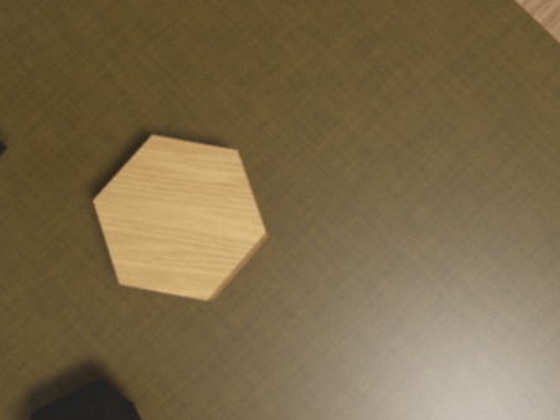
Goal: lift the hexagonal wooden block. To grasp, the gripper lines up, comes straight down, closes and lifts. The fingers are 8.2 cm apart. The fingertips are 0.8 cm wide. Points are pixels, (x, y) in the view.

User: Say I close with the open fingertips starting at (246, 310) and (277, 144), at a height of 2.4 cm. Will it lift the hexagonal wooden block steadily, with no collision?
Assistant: No.
